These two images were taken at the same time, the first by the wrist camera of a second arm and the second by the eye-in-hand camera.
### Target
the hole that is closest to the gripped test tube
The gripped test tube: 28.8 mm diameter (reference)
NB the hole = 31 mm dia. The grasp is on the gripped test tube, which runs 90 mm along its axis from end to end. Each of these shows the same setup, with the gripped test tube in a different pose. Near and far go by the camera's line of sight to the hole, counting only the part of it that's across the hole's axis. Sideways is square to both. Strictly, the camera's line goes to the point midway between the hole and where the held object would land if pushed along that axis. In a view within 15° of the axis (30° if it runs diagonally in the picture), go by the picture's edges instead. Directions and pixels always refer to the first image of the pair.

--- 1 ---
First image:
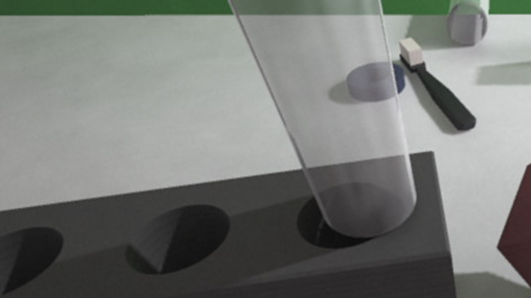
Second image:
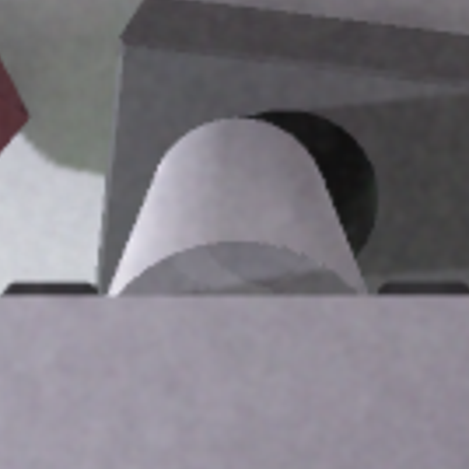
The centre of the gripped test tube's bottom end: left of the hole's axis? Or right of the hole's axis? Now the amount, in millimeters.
7.6 mm right
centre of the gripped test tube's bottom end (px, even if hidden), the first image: [370, 203]
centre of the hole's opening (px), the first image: [346, 213]
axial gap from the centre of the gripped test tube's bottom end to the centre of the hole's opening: 1.6 mm

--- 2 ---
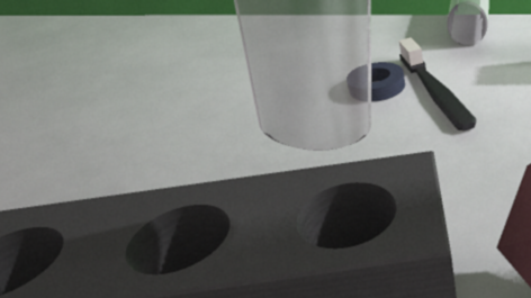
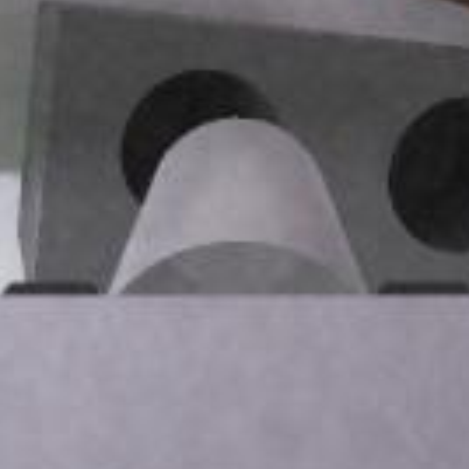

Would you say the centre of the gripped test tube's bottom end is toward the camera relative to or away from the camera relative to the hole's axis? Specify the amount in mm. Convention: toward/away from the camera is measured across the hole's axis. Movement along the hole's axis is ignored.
4.4 mm away
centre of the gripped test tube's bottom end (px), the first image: [316, 124]
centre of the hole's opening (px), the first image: [346, 213]
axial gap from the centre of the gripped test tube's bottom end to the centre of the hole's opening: 27.4 mm
